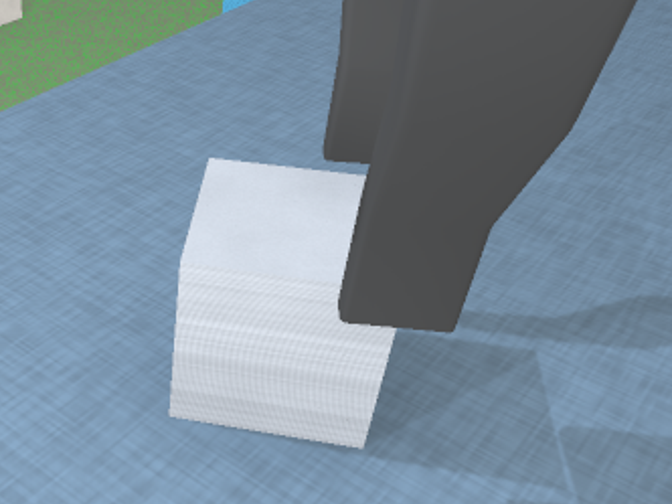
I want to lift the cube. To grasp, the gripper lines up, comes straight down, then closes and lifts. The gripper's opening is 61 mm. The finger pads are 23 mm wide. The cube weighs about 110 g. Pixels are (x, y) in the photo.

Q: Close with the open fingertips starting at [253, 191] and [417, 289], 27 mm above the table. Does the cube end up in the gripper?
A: No
